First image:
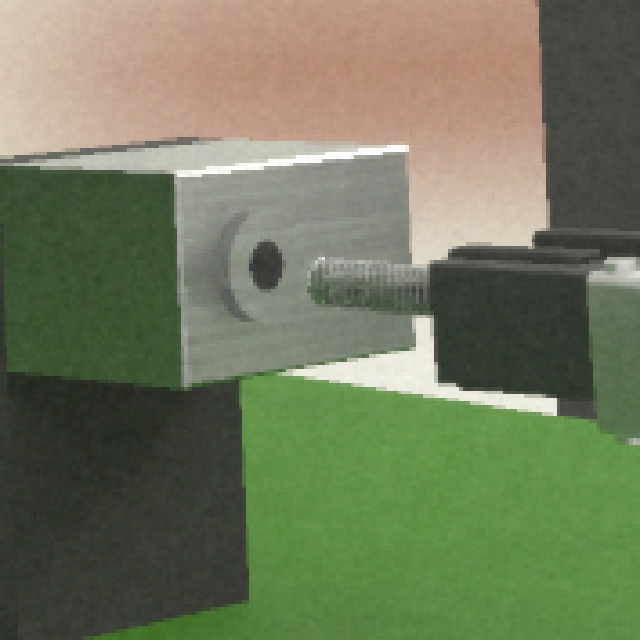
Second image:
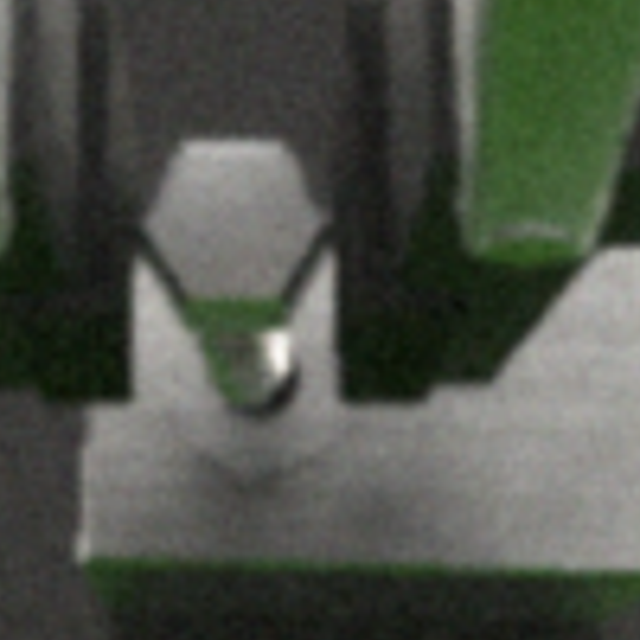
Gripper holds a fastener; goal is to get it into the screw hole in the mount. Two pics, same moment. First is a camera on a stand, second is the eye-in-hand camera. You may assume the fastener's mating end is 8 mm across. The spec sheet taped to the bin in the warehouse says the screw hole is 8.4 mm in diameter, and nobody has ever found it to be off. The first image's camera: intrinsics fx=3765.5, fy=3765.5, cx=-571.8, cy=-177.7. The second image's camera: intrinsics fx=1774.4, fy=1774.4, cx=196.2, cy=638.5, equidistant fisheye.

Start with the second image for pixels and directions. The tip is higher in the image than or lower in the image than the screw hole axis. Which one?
lower
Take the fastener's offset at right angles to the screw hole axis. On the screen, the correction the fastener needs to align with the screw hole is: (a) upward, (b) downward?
(a) upward
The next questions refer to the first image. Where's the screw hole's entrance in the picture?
(266, 265)
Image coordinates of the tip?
(321, 281)
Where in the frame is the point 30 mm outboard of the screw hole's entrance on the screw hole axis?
(418, 275)
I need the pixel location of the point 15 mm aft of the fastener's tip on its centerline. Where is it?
(397, 288)
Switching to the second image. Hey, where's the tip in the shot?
(242, 365)
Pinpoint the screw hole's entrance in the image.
(258, 380)
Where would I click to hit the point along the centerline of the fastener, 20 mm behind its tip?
(238, 306)
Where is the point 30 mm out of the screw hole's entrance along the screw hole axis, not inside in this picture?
(261, 290)
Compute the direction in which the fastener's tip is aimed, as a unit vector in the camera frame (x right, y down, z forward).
[0.04, 0.09, 1.00]
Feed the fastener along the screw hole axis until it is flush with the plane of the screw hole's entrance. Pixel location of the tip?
(243, 396)
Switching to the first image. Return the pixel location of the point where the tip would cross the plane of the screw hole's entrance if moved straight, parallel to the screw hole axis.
(261, 277)
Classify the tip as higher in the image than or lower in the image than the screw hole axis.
lower
